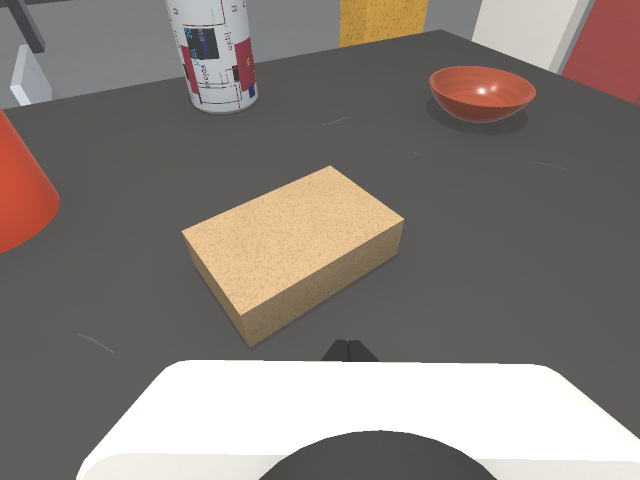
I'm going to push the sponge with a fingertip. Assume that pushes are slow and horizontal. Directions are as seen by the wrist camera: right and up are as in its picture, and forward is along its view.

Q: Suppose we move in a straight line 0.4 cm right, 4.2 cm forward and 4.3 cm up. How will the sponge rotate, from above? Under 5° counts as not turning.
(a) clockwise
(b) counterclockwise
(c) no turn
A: b
